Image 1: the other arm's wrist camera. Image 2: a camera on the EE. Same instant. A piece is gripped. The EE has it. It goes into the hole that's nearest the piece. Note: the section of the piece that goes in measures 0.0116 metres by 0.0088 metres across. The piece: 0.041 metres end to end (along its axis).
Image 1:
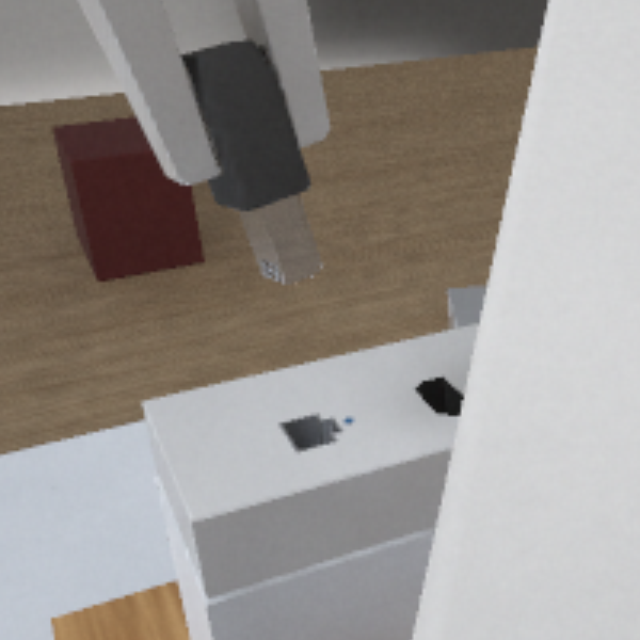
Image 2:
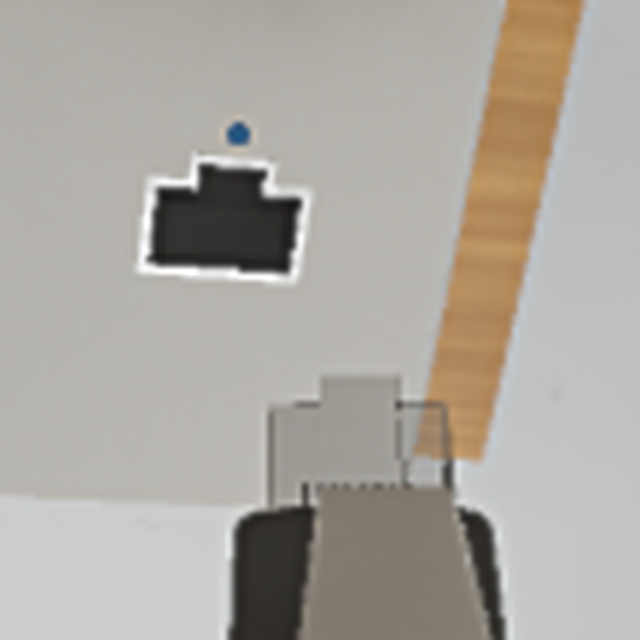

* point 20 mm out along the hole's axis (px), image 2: [253, 332]
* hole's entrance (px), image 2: [224, 230]
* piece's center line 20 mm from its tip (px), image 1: [254, 169]
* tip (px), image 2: [357, 440]
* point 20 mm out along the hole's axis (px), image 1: [294, 342]

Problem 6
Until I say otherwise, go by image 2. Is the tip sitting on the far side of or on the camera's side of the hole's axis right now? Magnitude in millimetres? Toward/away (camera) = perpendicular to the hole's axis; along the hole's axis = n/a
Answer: 2.3 mm to the far side

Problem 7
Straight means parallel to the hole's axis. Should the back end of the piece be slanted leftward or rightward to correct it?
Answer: It should be slanted rightward.

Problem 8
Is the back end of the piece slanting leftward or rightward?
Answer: It slants leftward.

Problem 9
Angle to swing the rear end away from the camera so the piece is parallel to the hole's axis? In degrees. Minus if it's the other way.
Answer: -5

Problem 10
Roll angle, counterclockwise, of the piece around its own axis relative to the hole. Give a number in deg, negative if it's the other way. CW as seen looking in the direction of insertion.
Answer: 10
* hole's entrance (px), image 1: [307, 432]
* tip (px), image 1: [290, 274]
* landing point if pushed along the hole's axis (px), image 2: [285, 237]
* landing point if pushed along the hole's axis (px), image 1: [314, 444]

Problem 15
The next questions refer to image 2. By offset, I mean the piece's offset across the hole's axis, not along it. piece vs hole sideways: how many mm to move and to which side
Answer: 4.6 mm, left

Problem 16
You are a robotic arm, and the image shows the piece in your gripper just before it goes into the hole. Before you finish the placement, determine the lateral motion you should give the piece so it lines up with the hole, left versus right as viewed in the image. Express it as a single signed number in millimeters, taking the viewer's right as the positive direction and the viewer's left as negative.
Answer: -4.6 mm
